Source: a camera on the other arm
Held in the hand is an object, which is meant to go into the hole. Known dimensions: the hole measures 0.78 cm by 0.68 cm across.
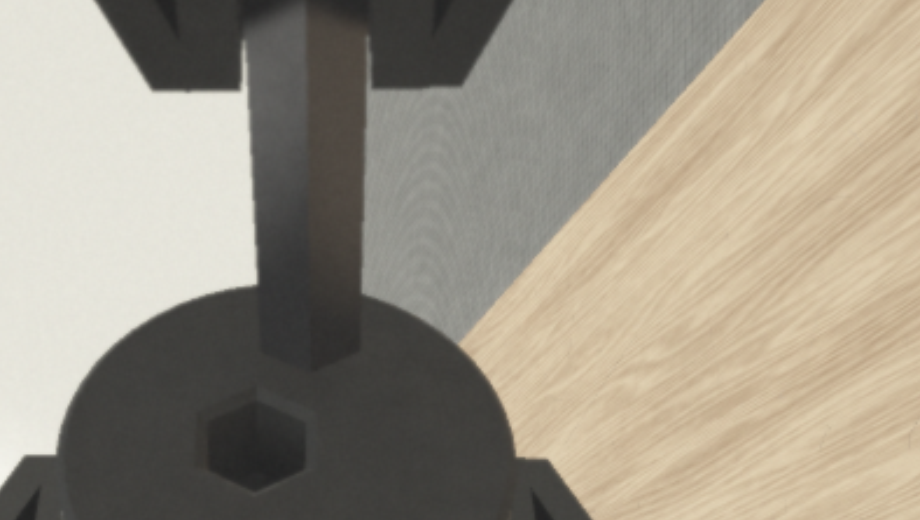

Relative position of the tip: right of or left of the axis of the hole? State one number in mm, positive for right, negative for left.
3.6

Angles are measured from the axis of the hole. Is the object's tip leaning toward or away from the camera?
It's leaning toward the camera.

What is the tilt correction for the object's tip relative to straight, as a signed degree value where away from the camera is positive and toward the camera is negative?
+3°

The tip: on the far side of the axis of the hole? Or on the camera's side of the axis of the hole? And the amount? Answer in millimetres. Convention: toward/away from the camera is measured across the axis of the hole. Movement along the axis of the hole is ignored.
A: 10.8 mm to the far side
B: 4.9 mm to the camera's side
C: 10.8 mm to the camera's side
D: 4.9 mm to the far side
D

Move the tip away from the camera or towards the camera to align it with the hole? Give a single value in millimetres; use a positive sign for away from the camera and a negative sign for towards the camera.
-4.9

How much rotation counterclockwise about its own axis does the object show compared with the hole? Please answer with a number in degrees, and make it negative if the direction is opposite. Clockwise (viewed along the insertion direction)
0

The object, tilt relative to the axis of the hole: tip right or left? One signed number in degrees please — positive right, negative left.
1

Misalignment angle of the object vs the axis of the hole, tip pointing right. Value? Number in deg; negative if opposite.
1
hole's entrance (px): [255, 439]
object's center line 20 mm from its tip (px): [307, 82]
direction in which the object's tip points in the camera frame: [0.02, 0.59, 0.81]
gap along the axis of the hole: 4.8 mm
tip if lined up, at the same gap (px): [254, 393]
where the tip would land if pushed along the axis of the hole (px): [309, 382]
